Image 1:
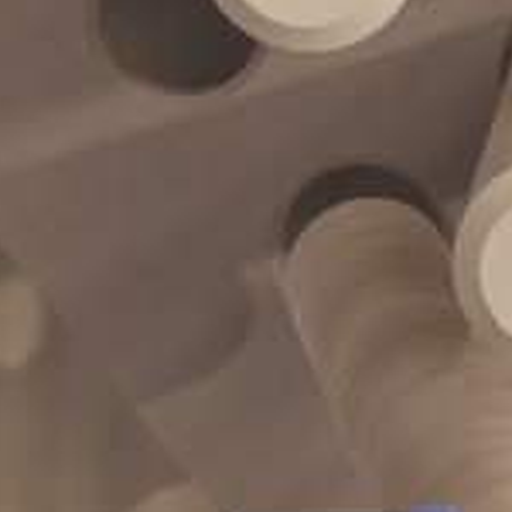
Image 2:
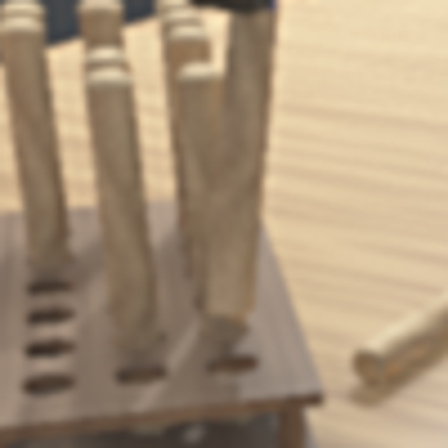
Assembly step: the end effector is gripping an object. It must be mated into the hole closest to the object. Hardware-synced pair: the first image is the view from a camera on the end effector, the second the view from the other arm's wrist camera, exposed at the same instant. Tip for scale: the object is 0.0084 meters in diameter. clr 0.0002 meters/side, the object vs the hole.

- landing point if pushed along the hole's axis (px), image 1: (382, 238)
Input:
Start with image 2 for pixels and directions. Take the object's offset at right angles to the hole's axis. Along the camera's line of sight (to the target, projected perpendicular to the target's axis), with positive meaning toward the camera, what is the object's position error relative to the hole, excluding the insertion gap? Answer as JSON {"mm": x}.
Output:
{"mm": -1.2}
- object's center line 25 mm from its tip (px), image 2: (240, 173)
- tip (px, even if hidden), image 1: (366, 274)
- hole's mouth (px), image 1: (361, 247)
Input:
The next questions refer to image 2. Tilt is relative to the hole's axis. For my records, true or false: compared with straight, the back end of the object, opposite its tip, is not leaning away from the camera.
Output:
False
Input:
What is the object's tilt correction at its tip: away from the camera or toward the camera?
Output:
The tip needs 9° away from the camera.
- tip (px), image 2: (229, 315)
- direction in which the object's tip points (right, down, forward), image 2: [-0.13, 0.96, 0.25]
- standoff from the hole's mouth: 8.8 mm
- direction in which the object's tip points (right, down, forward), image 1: [-0.23, -0.18, 0.96]
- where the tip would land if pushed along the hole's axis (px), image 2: (233, 361)
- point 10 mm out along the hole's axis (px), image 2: (227, 312)
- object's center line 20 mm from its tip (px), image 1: (426, 388)
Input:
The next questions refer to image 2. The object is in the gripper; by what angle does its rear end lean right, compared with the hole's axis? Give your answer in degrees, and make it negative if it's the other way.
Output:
9
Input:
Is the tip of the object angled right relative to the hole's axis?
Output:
no
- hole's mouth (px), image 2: (232, 364)
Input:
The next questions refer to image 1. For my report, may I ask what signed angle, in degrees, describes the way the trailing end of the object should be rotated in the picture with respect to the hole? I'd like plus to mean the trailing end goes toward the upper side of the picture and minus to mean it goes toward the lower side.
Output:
+2°
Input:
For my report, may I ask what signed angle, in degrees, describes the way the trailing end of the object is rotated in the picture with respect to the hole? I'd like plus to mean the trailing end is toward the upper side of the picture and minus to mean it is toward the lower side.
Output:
-2°
